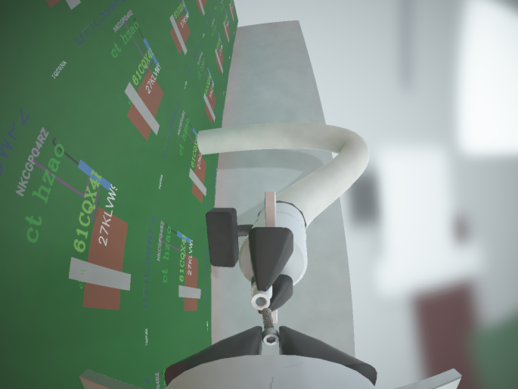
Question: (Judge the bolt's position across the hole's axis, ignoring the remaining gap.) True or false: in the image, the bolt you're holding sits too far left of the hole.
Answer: False
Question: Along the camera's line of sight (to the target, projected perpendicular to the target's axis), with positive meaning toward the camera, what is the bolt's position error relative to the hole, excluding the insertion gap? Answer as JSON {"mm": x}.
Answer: {"mm": 2.5}
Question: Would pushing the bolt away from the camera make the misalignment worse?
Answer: No
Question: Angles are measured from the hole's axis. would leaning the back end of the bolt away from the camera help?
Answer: no
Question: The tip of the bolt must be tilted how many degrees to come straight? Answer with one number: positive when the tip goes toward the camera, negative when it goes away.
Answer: -6°
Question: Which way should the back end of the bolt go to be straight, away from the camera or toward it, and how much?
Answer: Toward the camera, 6 degrees.
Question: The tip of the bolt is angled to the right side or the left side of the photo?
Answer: It is angled to the left side.
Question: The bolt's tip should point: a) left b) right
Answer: b
